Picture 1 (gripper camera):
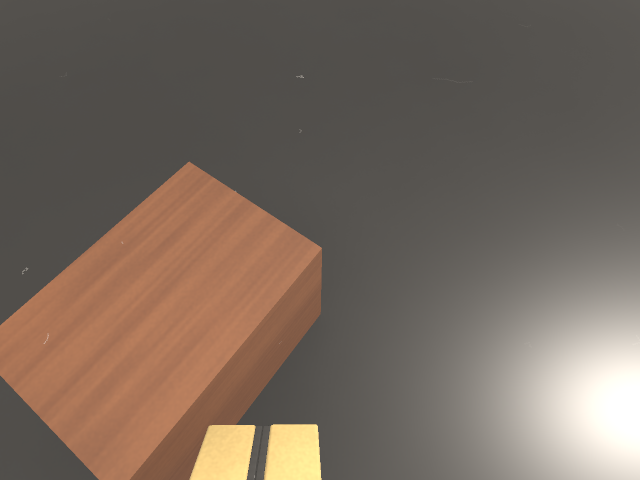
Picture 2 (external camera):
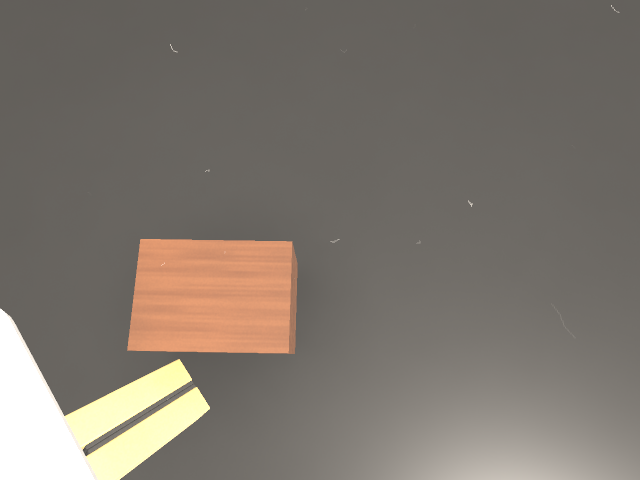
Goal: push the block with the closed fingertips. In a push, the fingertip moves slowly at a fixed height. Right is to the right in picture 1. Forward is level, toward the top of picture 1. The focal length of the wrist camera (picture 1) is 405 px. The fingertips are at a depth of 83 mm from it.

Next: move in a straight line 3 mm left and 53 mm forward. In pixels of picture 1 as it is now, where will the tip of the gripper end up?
[267, 233]

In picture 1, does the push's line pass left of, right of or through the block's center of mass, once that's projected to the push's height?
Right of it

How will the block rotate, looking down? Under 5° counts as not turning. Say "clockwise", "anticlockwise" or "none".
anticlockwise
